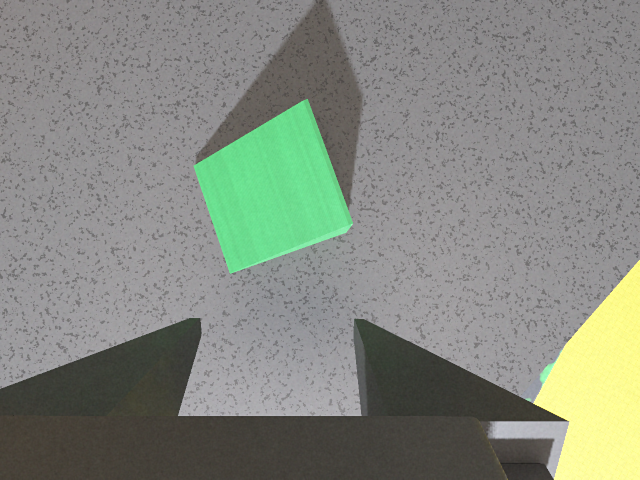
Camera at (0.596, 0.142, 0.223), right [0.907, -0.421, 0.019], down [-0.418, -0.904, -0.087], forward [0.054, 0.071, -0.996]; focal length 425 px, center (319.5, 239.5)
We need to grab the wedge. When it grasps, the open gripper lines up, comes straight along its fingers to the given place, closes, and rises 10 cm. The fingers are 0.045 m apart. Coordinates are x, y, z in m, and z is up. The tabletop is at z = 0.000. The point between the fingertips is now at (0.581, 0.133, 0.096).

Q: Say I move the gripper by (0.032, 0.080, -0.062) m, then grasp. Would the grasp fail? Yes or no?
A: Yes

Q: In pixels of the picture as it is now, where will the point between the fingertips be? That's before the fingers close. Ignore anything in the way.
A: (280, 119)

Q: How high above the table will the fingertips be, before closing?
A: 0.034 m
